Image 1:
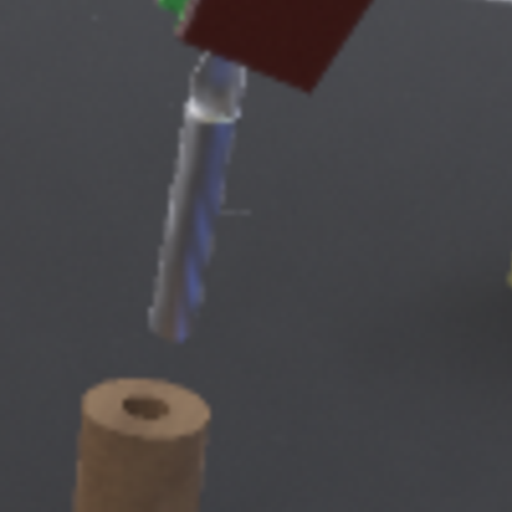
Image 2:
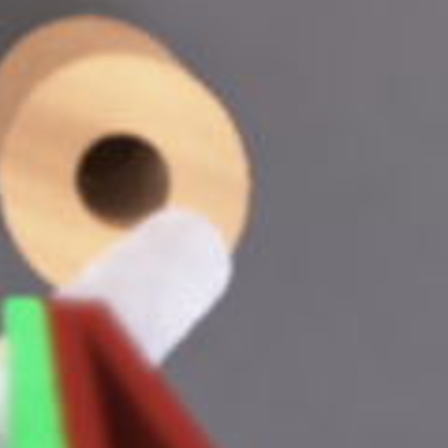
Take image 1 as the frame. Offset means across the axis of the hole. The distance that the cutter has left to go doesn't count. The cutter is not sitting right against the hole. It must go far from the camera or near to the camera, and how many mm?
Near to the camera, by 3.1 mm.

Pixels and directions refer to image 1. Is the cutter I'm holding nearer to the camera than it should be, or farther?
It's farther than it should be.

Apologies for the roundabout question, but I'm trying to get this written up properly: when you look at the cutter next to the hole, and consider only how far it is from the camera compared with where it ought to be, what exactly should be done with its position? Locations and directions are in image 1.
Move it closer to the camera

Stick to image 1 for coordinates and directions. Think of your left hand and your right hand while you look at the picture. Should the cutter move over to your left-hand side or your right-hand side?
It should move over to the left-hand side.

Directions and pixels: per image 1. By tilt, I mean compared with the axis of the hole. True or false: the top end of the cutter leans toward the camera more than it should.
True

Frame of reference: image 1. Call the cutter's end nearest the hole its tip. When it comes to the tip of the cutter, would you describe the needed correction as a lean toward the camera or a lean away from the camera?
Toward

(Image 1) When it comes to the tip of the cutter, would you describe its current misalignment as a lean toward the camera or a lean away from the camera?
Away

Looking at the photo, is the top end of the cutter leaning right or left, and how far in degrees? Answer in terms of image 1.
Right, 3°

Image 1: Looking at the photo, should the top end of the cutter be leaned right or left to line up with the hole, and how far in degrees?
Left, 3°
